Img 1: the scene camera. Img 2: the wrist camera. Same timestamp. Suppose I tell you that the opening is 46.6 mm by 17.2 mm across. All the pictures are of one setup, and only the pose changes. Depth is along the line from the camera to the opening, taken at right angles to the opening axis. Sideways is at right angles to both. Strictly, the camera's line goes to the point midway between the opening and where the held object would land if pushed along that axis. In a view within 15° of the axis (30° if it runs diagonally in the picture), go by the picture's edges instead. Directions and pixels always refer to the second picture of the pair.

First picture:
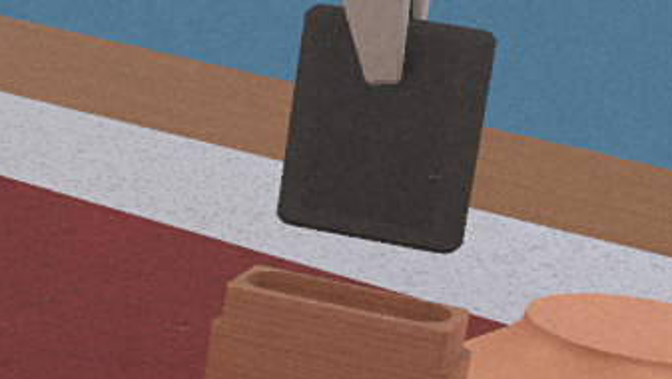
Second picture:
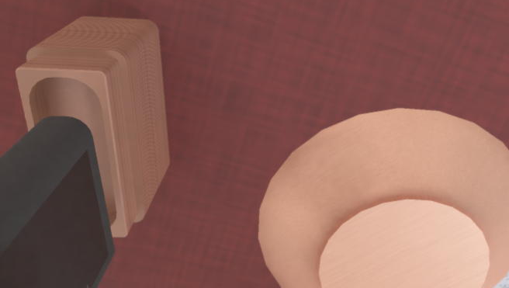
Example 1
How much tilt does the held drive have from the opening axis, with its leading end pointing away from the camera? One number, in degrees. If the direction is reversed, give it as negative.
0

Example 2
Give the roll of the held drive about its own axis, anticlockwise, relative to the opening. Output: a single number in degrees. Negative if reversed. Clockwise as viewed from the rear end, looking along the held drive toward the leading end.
2

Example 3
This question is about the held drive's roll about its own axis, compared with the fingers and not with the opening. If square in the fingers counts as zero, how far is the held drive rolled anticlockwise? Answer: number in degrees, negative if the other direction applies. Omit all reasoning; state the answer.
-2
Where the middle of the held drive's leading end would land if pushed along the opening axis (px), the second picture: (100, 163)

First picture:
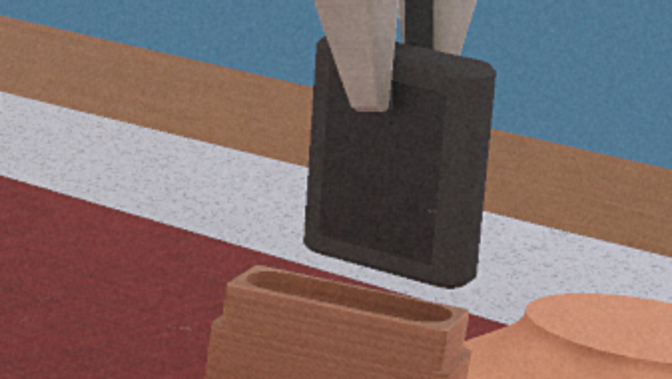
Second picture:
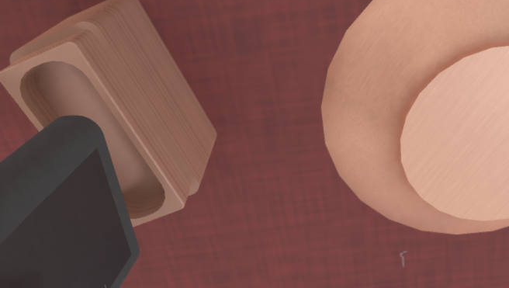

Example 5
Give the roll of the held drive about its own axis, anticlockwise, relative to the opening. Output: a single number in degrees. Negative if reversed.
-18

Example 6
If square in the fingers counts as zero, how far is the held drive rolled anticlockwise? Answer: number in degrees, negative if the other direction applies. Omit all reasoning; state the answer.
4

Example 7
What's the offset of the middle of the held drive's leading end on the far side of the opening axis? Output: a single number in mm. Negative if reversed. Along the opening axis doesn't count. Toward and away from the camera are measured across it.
3.8
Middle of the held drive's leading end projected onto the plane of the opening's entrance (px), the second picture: (114, 170)

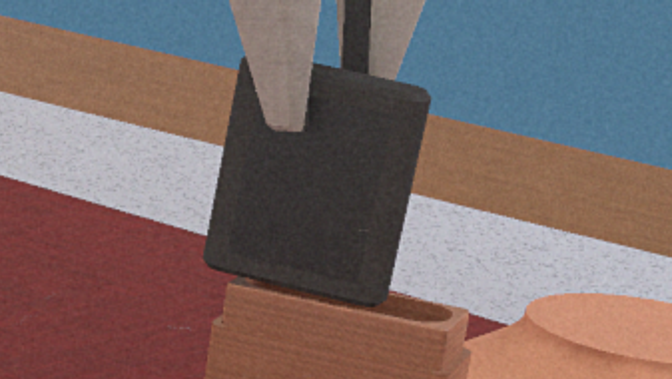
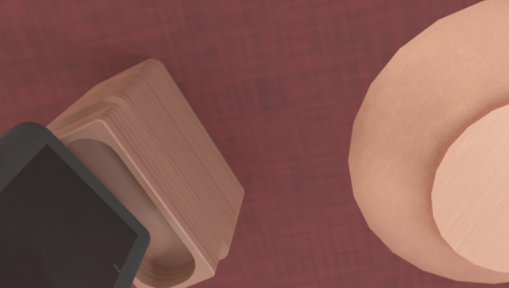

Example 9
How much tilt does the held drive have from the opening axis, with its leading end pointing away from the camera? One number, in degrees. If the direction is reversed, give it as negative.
-1

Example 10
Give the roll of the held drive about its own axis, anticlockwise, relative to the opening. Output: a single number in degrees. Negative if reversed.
5

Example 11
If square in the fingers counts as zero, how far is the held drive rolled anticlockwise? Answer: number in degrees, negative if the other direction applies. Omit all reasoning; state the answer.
30

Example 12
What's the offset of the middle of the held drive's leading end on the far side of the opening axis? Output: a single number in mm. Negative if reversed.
-2.1
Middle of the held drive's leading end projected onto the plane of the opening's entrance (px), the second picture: (85, 187)

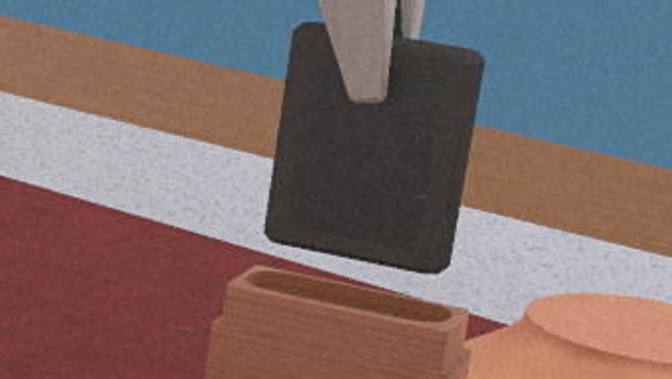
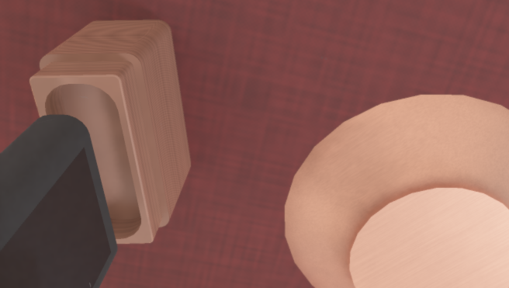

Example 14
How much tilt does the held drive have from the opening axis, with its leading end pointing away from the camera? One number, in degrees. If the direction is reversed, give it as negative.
0

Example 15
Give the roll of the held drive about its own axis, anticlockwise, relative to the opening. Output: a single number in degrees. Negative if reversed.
0

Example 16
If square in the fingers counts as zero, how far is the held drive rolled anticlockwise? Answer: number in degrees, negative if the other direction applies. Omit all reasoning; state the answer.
0

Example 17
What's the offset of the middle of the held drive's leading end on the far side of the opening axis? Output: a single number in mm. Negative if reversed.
0.0
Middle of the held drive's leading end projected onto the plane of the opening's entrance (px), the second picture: (96, 167)
